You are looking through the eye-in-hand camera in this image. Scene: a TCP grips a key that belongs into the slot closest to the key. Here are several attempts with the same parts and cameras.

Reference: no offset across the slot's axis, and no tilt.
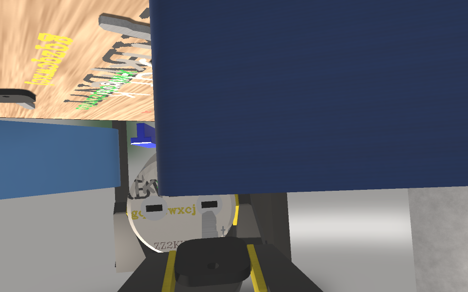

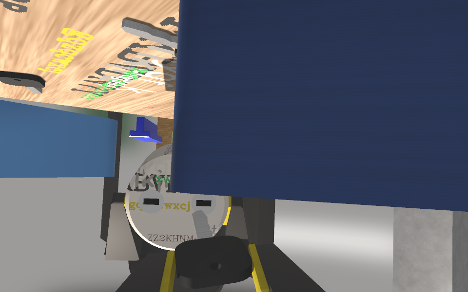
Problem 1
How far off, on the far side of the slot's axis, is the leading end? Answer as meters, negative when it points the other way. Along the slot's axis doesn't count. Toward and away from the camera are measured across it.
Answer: -0.0033

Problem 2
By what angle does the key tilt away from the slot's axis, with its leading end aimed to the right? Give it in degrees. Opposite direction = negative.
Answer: -7

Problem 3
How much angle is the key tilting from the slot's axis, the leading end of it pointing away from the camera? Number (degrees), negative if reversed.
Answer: 0
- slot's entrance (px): (203, 203)
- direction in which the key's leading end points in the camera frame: [-0.21, -0.20, 0.96]

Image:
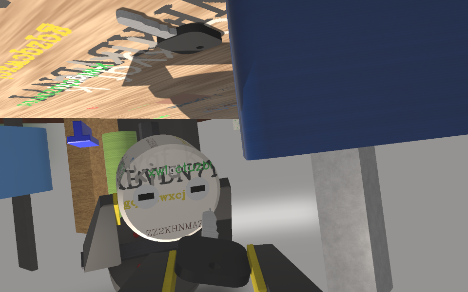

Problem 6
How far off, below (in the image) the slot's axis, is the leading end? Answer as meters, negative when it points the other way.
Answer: +0.0034

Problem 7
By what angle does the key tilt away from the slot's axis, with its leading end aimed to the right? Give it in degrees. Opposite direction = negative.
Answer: +15
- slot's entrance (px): (197, 188)
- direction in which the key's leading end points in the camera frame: [-0.09, -0.19, 0.98]

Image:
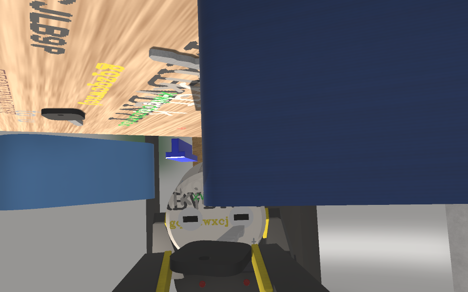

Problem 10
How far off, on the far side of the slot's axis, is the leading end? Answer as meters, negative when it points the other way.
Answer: -0.0033

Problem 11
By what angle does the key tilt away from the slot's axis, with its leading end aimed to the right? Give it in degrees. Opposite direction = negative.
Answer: +16

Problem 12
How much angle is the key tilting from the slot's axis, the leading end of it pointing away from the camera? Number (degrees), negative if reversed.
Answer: +9
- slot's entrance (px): (241, 217)
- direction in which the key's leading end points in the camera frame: [0.28, 0.00, 0.96]

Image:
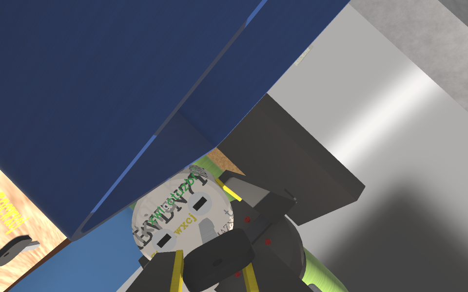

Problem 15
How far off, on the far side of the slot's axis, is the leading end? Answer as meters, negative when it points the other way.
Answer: +0.0018

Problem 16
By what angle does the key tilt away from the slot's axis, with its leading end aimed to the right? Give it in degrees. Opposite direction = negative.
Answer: -1

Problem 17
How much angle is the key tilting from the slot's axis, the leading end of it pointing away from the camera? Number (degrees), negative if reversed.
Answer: +1
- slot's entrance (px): (199, 203)
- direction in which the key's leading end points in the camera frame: [-0.17, -0.09, 0.98]

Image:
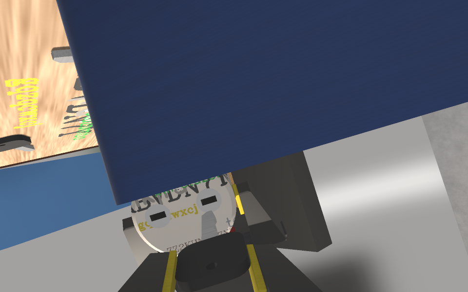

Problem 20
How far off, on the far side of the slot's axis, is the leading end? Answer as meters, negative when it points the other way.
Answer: +0.0001

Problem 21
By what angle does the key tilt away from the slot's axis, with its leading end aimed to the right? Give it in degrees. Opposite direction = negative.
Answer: 0

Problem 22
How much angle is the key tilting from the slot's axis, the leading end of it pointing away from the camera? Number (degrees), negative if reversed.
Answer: 0
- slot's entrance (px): (208, 200)
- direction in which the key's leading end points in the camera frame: [-0.09, -0.19, 0.98]

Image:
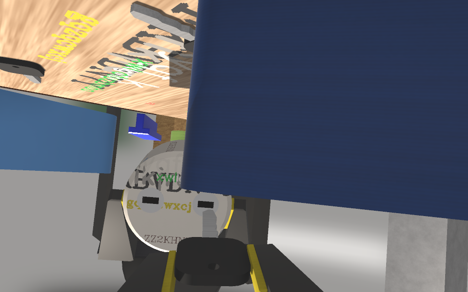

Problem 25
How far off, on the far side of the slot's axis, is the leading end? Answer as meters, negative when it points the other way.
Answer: -0.0008

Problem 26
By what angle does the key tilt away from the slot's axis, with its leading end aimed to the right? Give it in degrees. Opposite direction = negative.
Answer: 0

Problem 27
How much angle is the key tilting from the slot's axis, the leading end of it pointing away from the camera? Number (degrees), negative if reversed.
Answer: -1
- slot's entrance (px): (205, 204)
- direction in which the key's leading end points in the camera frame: [-0.09, -0.20, 0.98]
